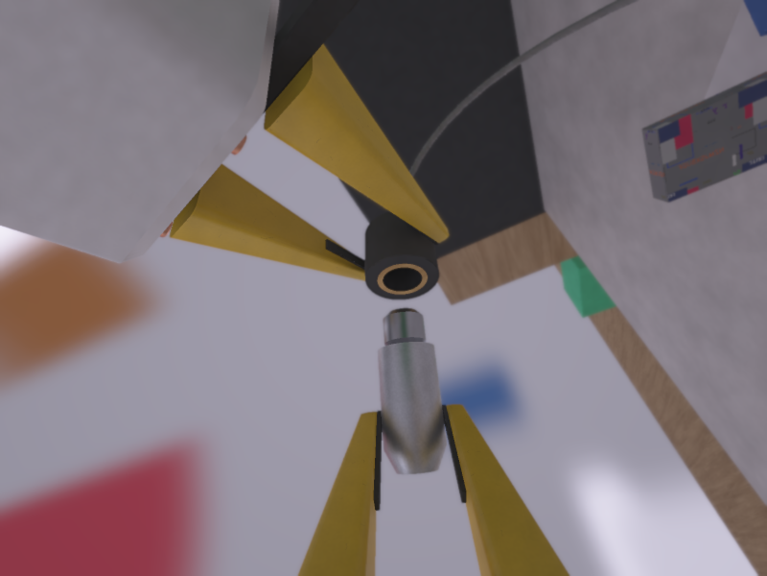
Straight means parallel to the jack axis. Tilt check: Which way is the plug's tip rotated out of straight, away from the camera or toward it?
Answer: The tip is rotated 13° toward the camera.

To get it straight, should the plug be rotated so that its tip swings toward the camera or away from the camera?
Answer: Away from the camera

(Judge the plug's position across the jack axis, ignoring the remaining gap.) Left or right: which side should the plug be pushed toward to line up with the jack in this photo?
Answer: right

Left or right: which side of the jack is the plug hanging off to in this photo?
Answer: left

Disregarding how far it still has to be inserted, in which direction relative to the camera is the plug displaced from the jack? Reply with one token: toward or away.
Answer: away

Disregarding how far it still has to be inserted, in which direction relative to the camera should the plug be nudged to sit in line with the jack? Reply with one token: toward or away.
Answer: toward

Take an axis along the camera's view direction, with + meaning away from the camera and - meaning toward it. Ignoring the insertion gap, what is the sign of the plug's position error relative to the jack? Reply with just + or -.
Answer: +
